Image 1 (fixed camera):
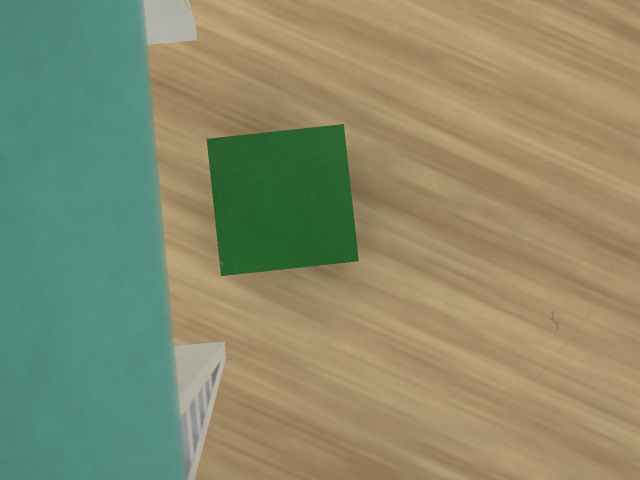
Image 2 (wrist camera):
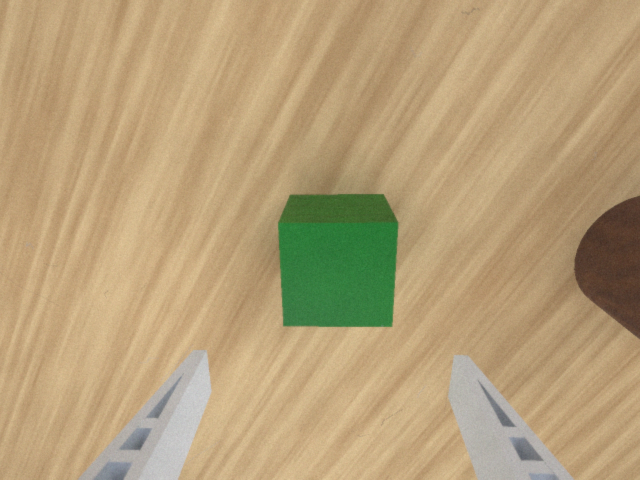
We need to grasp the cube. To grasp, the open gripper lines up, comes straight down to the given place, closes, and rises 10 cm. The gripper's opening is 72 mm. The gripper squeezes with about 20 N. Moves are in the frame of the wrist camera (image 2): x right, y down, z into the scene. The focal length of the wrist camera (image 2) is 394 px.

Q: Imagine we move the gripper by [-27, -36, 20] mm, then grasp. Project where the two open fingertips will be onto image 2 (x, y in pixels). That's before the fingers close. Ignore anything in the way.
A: [148, 250] and [354, 252]

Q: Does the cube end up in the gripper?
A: No.
